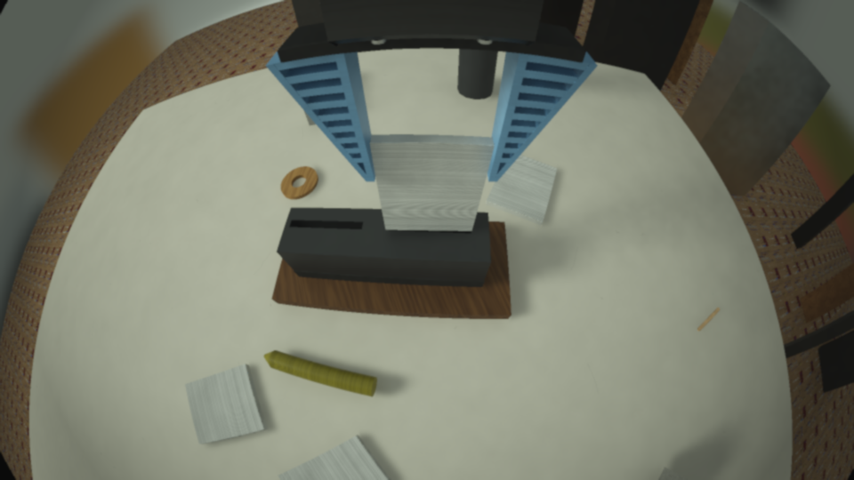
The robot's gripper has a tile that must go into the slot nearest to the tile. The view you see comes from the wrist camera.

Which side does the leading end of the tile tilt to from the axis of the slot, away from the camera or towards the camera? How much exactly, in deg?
1° away
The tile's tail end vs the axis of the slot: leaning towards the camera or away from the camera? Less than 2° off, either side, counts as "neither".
neither
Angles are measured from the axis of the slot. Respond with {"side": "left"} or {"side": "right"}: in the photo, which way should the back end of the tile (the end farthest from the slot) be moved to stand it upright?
{"side": "left"}
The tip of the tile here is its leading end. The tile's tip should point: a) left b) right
b
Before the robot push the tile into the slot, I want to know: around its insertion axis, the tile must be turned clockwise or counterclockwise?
Clockwise
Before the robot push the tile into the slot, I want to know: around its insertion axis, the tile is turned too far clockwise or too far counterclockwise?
Too far counterclockwise
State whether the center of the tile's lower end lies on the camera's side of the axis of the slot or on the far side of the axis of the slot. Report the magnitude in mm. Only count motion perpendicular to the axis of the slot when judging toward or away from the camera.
1.7 mm to the camera's side
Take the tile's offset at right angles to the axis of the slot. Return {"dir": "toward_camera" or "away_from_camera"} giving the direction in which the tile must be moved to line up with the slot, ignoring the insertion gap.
{"dir": "away_from_camera"}
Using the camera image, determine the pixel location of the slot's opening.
(429, 227)
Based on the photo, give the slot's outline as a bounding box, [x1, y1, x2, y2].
[386, 222, 471, 233]
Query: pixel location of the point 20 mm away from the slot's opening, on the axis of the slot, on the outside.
(428, 211)
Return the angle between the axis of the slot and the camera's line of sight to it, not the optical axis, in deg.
32
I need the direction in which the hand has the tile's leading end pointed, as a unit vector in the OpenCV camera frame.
[-0.03, 0.50, 0.86]
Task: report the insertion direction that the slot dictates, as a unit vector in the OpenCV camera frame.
[0.01, 0.51, 0.86]
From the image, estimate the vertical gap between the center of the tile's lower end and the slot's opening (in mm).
4.1
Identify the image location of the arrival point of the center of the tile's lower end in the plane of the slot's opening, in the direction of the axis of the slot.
(428, 229)
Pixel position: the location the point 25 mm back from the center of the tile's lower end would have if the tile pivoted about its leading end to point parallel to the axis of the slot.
(427, 205)
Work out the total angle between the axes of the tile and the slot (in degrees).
3
